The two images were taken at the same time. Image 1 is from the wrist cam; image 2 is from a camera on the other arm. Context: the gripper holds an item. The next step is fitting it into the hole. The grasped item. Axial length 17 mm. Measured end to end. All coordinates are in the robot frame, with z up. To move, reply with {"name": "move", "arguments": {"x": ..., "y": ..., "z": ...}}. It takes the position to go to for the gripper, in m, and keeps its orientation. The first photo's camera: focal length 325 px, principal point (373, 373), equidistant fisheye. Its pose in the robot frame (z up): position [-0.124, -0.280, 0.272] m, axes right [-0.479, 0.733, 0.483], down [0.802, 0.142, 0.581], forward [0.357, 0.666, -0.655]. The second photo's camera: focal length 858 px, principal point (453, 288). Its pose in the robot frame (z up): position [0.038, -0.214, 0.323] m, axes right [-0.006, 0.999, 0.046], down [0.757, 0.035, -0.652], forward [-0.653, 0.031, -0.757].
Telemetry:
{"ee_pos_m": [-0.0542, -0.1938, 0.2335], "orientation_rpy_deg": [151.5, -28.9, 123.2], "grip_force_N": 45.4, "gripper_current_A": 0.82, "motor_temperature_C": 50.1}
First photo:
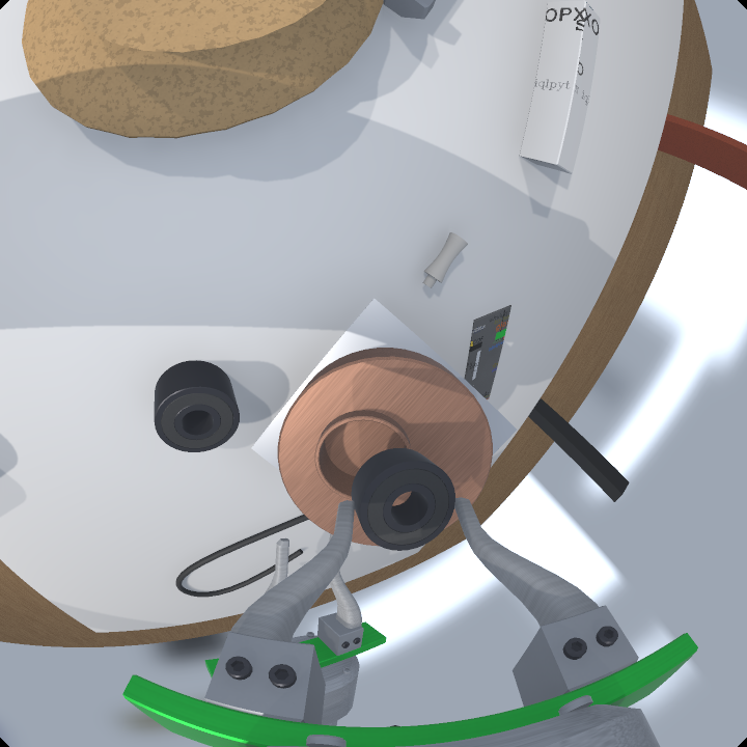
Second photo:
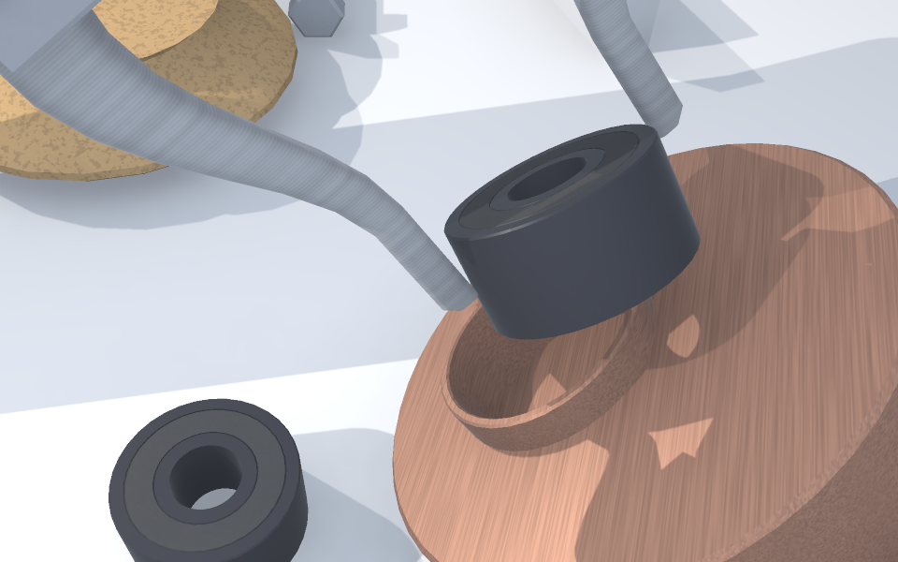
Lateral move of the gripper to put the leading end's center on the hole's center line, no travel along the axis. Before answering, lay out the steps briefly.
Now at [-0.0542, -0.1938, 0.2335]
Move by [-0.0017, -0.0116, -0.0097]
x: -0.0542 - 0.0017 = -0.0559
y: -0.1938 - 0.0116 = -0.2054
z: 0.2335 - 0.0097 = 0.2238
Answer: {"name": "move", "arguments": {"x": -0.0559, "y": -0.2054, "z": 0.2238}}
